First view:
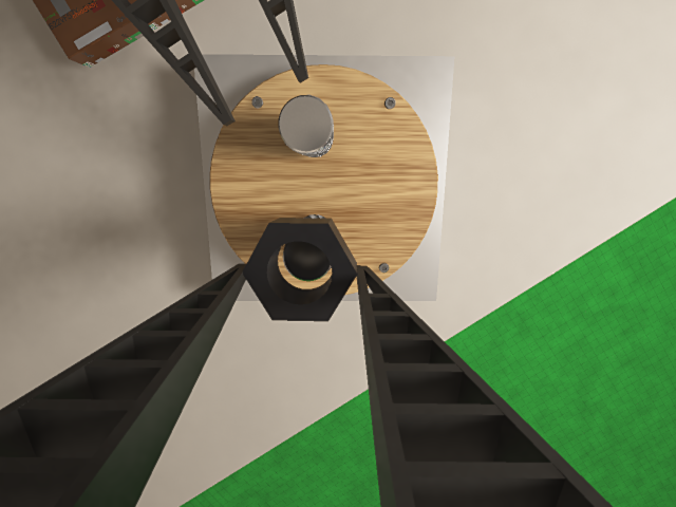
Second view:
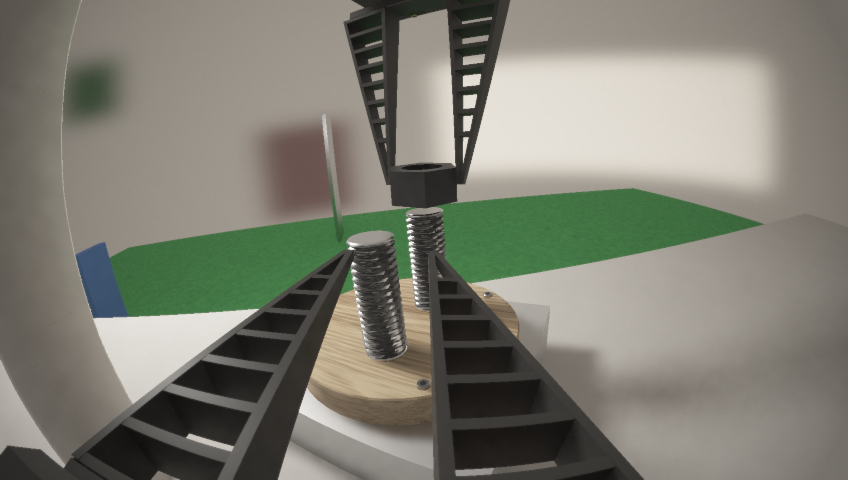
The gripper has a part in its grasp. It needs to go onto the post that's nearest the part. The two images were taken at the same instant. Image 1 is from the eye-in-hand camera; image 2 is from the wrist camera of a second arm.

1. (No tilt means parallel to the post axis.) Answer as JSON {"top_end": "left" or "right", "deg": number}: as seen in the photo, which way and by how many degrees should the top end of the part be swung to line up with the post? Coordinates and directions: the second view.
{"top_end": "left", "deg": 1.6}
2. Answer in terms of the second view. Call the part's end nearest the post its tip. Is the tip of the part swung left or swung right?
It's swung left.
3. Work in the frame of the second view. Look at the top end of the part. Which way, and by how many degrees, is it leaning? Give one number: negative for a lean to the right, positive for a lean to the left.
-1.6°
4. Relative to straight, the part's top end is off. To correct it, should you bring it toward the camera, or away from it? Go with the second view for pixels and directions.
away
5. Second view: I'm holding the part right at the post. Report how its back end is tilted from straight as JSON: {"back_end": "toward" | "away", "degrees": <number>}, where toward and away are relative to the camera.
{"back_end": "toward", "degrees": 3.5}
